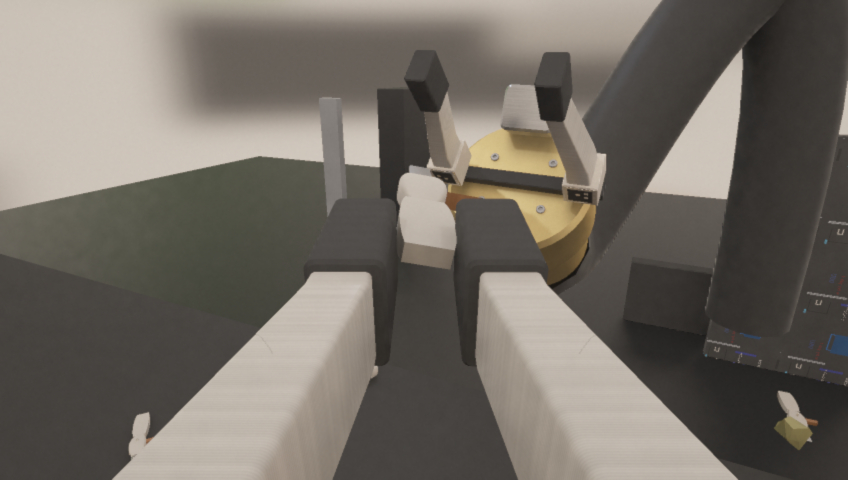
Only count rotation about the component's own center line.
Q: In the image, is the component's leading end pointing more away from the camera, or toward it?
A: away
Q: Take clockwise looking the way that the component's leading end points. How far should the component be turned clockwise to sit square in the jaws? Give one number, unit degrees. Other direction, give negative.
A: -11
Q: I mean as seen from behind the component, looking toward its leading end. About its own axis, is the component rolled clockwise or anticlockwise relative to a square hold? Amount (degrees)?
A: 11 degrees clockwise
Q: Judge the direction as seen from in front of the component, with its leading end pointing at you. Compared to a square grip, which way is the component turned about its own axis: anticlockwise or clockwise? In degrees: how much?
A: 11 degrees anticlockwise
